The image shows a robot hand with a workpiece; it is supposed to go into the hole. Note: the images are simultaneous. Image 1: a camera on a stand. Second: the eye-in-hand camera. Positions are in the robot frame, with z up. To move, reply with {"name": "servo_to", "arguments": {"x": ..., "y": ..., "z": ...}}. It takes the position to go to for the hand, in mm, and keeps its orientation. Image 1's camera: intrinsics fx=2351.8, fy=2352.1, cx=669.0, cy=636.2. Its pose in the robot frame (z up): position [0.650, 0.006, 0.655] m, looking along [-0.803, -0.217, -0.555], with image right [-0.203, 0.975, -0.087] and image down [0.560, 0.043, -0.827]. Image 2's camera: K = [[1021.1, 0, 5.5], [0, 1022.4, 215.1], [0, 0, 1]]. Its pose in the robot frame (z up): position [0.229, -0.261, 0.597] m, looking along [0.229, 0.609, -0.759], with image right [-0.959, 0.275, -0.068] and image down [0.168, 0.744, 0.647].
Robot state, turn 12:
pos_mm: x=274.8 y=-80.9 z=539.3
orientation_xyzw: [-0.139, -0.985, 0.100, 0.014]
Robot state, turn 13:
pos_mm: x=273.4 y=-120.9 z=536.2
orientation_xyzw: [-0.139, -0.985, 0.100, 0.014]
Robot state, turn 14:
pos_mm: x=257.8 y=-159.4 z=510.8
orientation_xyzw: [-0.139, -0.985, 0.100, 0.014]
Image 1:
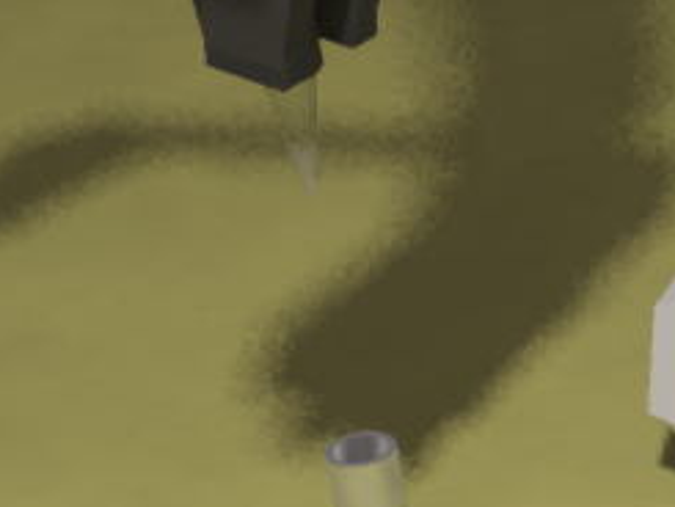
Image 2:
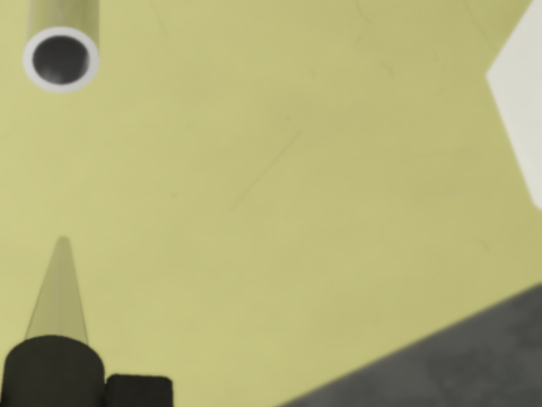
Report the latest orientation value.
[-0.139, -0.985, 0.100, 0.014]
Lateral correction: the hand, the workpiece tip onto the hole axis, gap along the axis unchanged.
{"name": "servo_to", "arguments": {"x": 260.0, "y": -158.3, "z": 510.8}}
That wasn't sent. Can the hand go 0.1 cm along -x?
{"name": "servo_to", "arguments": {"x": 256.8, "y": -159.4, "z": 510.8}}
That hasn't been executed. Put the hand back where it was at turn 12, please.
{"name": "servo_to", "arguments": {"x": 274.8, "y": -80.9, "z": 539.3}}
